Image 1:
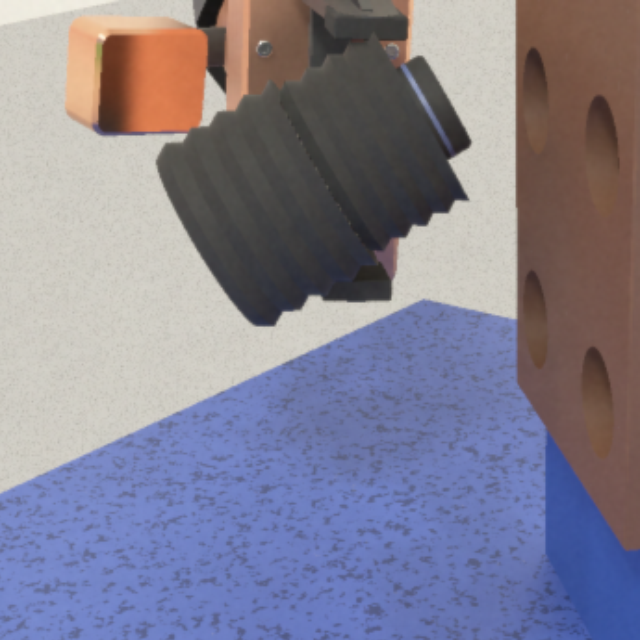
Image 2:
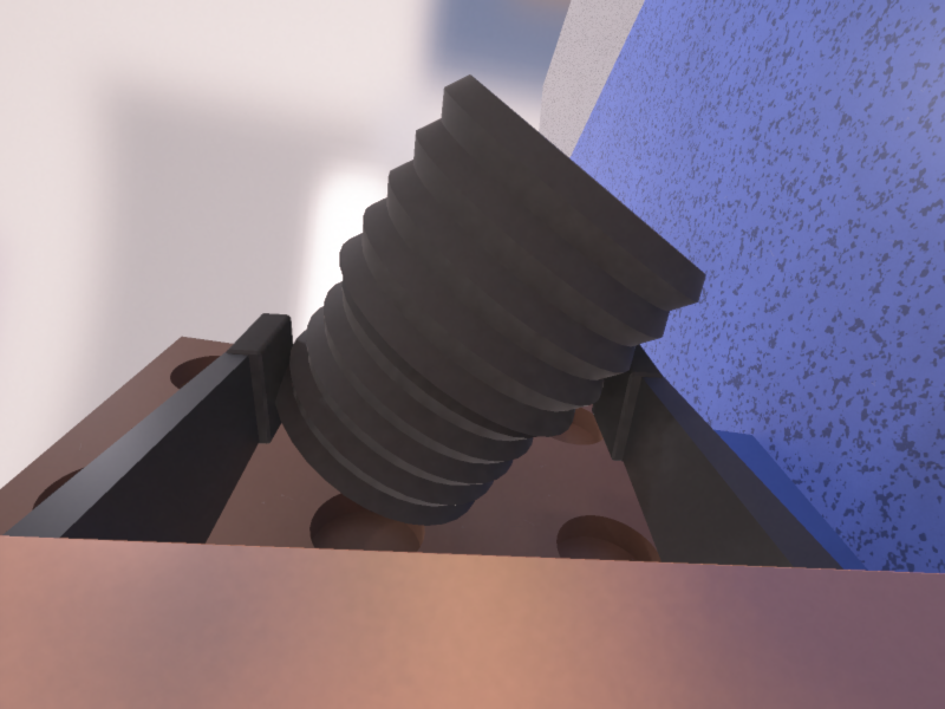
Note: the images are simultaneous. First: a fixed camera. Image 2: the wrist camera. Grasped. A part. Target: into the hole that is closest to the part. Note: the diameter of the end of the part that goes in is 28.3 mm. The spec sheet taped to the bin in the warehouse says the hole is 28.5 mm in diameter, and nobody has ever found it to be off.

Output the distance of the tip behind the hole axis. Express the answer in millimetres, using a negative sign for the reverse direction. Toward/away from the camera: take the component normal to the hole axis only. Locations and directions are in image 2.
0.3
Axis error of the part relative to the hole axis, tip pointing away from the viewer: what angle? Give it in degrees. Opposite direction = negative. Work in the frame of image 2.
5
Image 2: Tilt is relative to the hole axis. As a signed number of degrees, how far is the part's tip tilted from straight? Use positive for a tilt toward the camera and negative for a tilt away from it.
-5°
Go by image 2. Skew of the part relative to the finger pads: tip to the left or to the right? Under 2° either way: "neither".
left
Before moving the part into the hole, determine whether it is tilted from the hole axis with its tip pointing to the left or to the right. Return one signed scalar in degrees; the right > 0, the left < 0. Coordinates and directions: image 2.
-27
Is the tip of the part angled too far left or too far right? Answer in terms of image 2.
Too far left
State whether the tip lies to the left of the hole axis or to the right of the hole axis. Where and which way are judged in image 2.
left
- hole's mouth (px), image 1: (535, 100)
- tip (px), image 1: (447, 99)
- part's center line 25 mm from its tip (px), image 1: (367, 147)
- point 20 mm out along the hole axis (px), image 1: (462, 106)
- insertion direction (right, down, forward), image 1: [0.99, -0.10, 0.10]
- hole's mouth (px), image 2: (368, 526)
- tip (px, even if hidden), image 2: (367, 446)
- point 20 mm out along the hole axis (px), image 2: (375, 462)
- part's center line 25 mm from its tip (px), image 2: (428, 371)
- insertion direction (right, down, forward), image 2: [-0.17, 0.89, 0.43]
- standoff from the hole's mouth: 24.2 mm
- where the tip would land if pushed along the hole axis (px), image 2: (359, 525)
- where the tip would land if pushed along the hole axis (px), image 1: (535, 92)
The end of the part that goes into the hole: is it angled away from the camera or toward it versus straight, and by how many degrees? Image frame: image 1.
Toward the camera, 9°
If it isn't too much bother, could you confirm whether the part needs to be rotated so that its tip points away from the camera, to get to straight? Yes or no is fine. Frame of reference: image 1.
Yes
